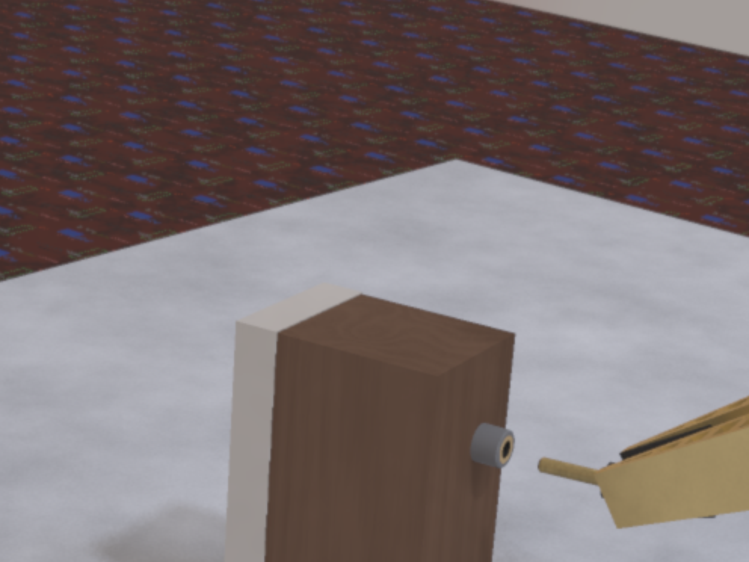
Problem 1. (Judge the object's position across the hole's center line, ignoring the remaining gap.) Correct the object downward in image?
No
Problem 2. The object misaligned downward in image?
Yes
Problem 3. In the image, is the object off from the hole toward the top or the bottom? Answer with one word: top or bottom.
bottom
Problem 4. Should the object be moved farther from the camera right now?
No
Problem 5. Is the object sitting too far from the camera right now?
Yes
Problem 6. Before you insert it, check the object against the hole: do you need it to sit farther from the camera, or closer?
Closer
